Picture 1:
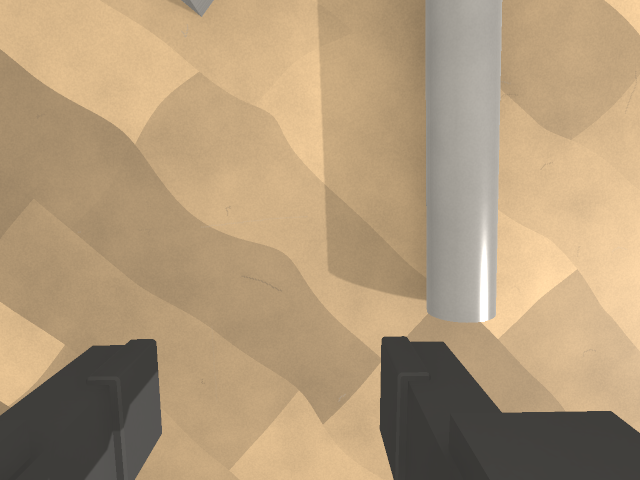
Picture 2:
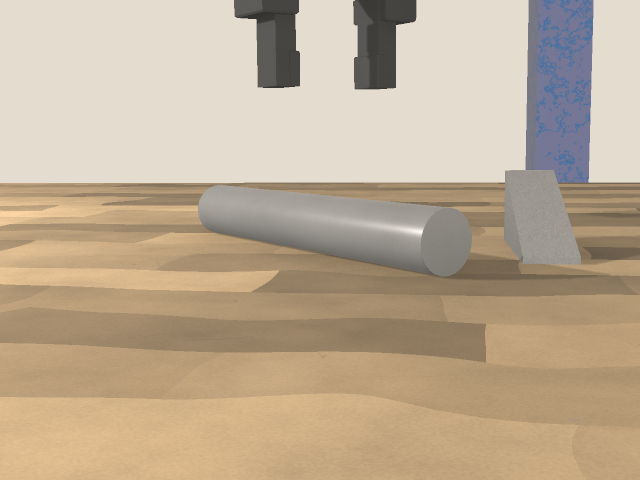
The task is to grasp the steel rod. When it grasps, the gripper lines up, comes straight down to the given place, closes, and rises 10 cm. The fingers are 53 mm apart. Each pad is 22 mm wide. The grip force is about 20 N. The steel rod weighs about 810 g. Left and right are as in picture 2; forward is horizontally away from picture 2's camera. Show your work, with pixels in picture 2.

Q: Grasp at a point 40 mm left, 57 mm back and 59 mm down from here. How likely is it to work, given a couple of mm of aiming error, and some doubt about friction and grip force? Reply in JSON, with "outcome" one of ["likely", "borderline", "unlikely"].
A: Open fingertips: (209, 199) and (298, 194)
Their height above the table: 22 mm
Way in: clear.
The fingers overlap it by 5 mm from their tips.
They meet a corner or a slope.
That's too steep for friction to hold.
Answer: {"outcome": "unlikely"}
